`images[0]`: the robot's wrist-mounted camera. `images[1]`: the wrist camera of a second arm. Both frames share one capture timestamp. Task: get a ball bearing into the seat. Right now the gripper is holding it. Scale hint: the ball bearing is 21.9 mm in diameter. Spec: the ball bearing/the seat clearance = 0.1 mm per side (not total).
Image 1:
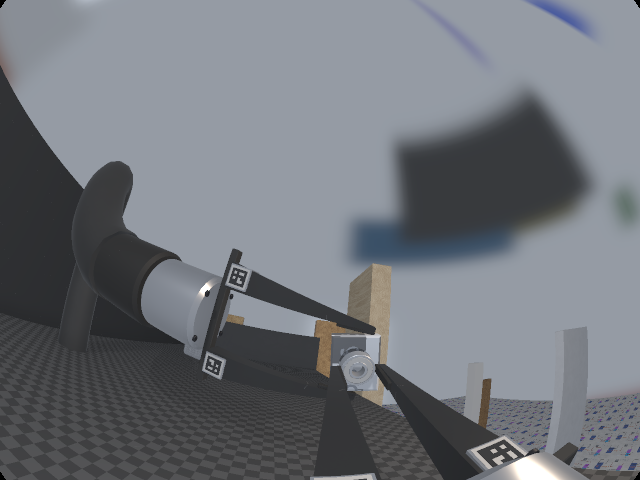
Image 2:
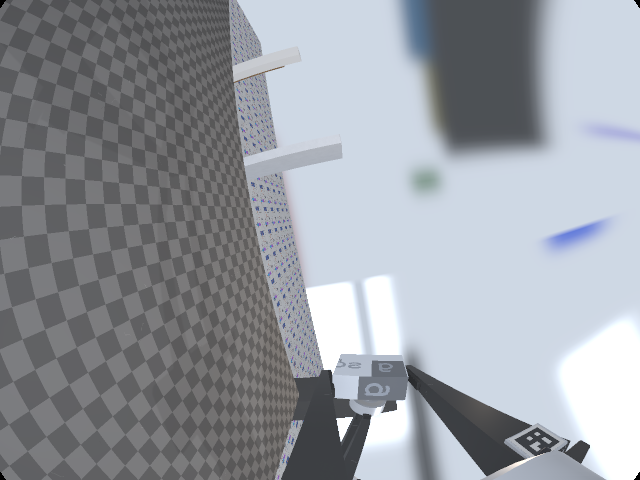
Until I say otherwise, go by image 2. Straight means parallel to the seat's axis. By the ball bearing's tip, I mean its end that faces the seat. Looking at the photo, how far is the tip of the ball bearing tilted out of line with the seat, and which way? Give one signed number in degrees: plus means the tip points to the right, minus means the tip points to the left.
10°
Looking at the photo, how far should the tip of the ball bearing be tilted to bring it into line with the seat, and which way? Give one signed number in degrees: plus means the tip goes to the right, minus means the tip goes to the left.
-10°
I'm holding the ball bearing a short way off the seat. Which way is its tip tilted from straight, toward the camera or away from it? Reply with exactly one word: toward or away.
toward
